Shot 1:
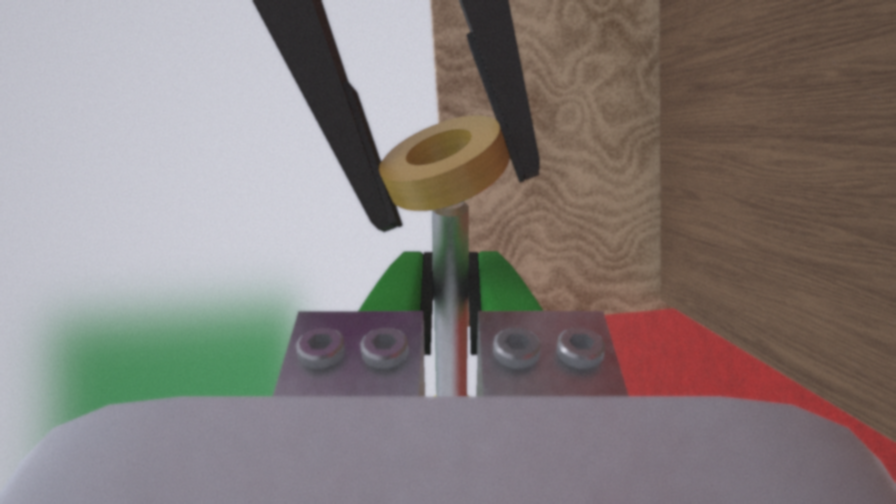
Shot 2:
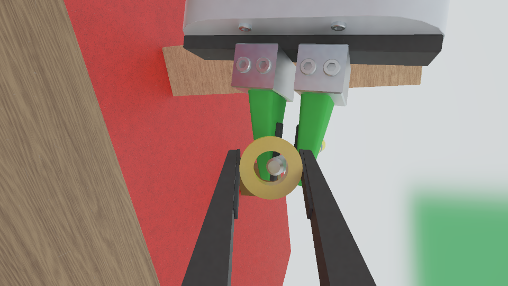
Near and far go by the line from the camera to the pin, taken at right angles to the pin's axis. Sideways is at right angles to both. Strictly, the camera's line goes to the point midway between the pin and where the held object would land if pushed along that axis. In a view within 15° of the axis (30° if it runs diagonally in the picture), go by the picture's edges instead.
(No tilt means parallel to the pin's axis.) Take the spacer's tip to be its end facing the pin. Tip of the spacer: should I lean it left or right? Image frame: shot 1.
Left.

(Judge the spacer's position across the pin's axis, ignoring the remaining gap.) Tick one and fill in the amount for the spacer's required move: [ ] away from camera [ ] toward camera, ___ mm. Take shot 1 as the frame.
Away from camera, 1.2 mm

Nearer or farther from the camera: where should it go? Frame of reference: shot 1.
farther

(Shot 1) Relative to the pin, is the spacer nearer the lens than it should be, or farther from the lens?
Nearer

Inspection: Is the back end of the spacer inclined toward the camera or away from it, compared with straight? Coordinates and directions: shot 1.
The back end is inclined 2° toward the camera.

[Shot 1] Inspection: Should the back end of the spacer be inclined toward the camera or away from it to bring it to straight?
The back end should be inclined 2° away from the camera.

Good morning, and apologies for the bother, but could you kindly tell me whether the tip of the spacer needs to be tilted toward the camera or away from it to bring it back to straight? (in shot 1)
Toward
